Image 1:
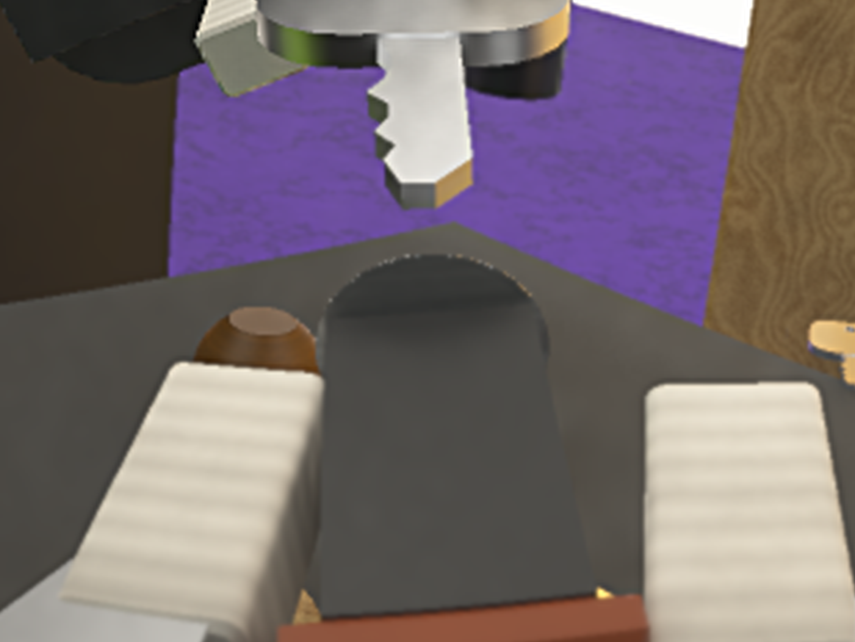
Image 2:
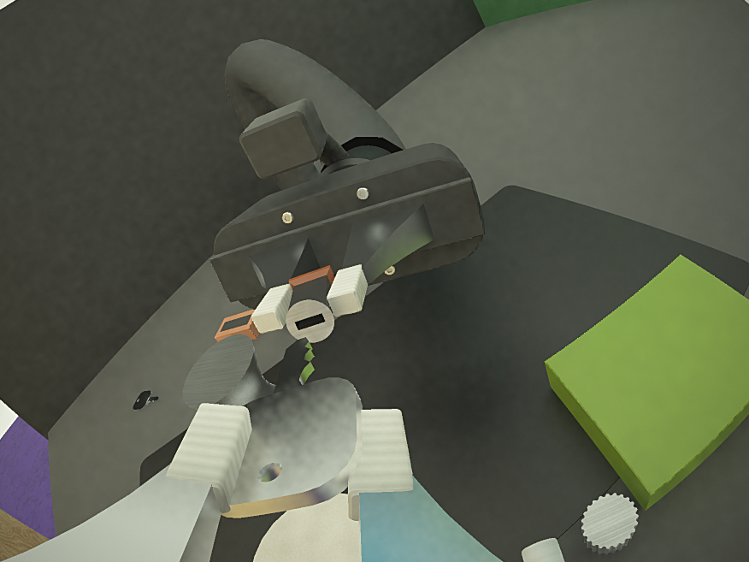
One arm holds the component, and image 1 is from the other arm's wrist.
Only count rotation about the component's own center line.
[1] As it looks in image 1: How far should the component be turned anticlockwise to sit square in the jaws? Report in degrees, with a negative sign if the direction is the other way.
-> 22
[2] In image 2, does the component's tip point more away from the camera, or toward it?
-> Away
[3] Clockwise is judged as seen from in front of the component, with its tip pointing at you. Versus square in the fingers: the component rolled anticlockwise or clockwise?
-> Clockwise
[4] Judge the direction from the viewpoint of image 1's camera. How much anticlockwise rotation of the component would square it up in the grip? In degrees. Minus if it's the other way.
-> 22
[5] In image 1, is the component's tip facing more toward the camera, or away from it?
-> Toward
